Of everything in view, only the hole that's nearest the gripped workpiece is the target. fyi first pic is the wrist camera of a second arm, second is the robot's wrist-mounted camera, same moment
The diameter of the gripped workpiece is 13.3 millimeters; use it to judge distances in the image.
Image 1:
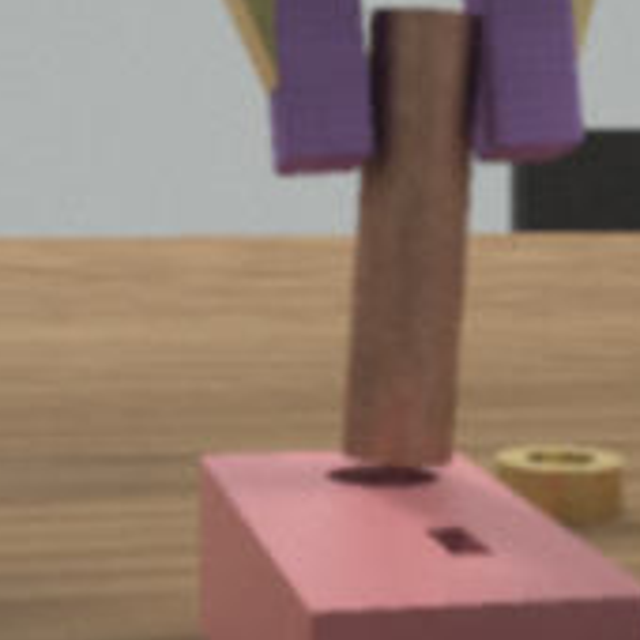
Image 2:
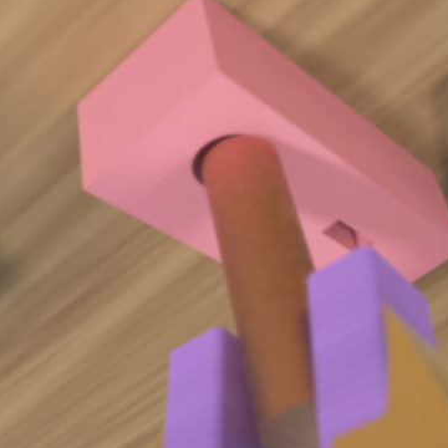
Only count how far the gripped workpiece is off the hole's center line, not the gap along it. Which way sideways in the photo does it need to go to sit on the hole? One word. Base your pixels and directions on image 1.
left
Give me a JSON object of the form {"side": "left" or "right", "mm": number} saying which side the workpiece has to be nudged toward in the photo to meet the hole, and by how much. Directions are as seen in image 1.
{"side": "left", "mm": 1.7}
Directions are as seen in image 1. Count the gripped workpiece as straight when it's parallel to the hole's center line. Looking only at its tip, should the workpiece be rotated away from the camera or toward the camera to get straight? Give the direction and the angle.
Away from the camera, 4°
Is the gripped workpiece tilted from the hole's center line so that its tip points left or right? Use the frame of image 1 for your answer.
Left
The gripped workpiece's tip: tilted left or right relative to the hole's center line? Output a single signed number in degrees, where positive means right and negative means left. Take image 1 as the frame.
-3
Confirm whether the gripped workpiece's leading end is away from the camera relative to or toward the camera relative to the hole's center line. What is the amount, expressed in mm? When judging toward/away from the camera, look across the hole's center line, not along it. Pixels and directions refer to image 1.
0.2 mm away
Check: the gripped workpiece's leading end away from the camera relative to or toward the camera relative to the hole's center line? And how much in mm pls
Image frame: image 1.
0.2 mm away
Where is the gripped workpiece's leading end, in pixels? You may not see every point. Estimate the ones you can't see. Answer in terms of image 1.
(396, 458)
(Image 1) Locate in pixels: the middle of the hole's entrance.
(382, 475)
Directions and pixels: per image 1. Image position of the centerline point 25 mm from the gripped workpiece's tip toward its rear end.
(410, 250)
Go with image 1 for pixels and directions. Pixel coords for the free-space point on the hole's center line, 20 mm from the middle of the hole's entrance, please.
(384, 310)
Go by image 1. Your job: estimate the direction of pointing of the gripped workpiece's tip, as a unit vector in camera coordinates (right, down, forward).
[-0.06, 1.00, 0.04]
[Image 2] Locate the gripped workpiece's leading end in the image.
(241, 166)
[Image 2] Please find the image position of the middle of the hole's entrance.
(231, 163)
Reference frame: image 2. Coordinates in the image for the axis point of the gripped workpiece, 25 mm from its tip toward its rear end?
(269, 272)
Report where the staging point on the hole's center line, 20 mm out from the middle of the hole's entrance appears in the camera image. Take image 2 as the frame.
(251, 252)
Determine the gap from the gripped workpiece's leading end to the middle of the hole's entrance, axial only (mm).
2.1
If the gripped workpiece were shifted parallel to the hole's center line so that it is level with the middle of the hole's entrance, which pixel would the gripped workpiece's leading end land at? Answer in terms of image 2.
(239, 158)
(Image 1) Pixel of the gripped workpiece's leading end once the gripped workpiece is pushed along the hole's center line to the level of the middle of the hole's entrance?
(396, 475)
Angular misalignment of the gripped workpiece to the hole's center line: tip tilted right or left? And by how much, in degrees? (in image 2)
1° left
